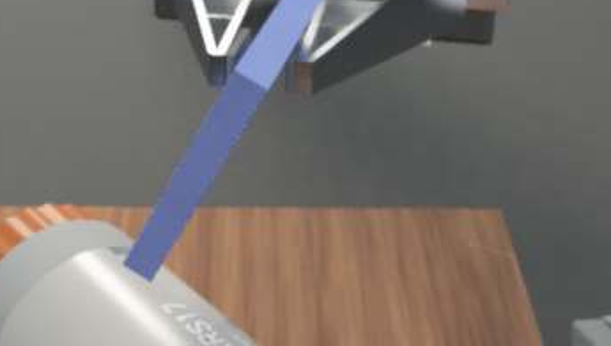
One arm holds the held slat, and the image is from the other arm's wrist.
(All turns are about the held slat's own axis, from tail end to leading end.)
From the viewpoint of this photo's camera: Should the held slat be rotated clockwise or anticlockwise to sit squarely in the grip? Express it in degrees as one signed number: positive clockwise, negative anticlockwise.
-27

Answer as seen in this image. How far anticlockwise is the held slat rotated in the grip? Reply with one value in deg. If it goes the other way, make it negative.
-27
